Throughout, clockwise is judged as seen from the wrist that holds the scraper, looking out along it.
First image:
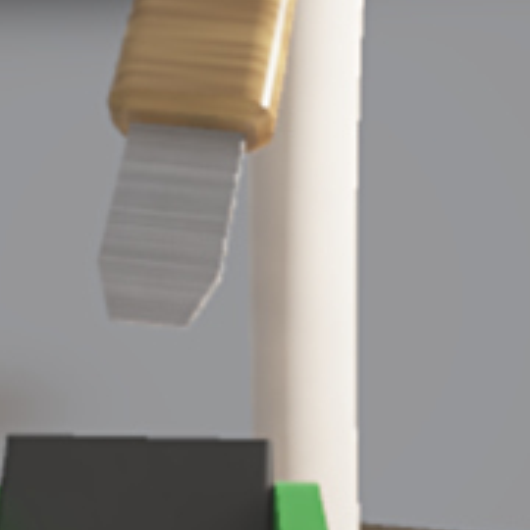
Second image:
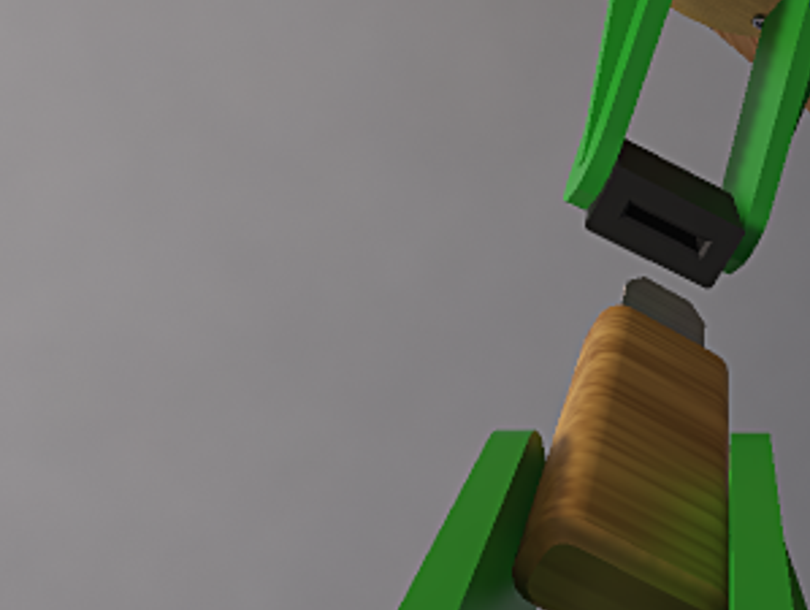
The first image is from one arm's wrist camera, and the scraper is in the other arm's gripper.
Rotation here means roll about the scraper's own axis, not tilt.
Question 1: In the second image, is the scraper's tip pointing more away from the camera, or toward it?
Away
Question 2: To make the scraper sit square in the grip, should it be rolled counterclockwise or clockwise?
Counterclockwise
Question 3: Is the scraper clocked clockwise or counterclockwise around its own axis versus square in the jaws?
Clockwise
